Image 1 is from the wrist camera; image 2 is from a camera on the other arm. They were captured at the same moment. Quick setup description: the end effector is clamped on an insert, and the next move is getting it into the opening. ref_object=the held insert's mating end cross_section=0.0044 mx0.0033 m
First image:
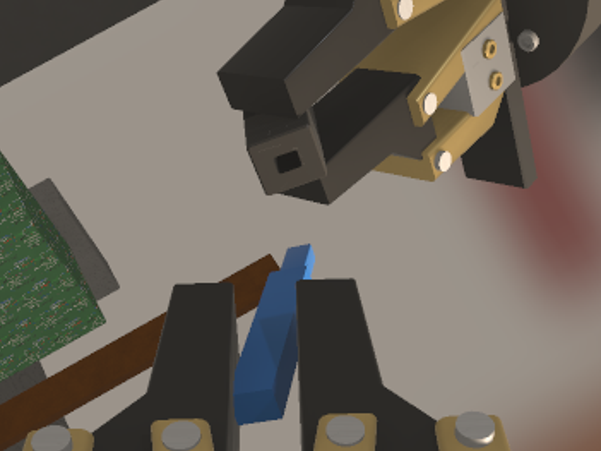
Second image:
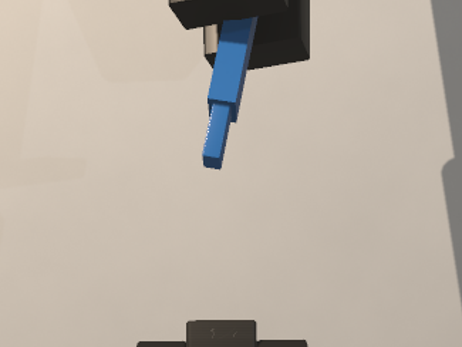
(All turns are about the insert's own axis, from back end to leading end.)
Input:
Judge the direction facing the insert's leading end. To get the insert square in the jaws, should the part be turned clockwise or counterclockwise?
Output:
Counterclockwise
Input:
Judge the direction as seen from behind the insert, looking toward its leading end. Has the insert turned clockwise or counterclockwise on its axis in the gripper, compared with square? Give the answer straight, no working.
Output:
Counterclockwise
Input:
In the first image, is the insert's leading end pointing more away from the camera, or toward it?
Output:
Away
